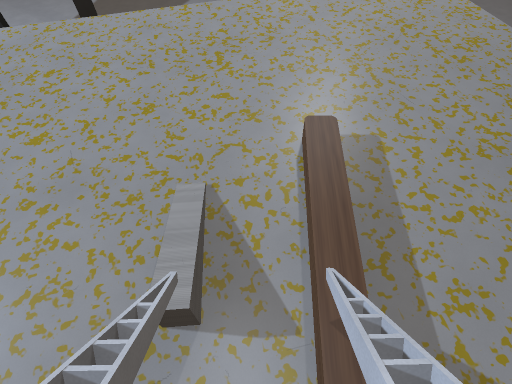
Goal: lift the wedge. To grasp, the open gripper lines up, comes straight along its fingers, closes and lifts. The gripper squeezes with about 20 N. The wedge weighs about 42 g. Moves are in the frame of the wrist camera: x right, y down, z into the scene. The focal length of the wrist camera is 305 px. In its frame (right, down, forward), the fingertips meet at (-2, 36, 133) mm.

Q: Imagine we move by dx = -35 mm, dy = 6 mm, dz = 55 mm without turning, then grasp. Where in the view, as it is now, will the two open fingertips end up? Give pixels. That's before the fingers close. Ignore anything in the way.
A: (143, 261) and (248, 259)

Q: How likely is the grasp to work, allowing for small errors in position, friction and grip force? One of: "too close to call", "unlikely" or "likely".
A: likely

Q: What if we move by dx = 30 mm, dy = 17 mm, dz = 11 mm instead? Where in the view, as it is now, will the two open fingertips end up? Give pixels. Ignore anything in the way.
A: (246, 306) and (384, 303)

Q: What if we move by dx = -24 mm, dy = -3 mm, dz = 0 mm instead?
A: (122, 269) and (270, 266)

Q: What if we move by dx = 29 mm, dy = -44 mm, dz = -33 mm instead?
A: (240, 171) and (439, 166)

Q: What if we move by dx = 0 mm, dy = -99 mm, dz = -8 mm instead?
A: (172, 42) and (330, 37)

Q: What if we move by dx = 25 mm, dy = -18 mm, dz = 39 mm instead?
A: (239, 226) and (354, 223)

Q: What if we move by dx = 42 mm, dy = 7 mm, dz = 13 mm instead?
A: (272, 284) and (408, 281)
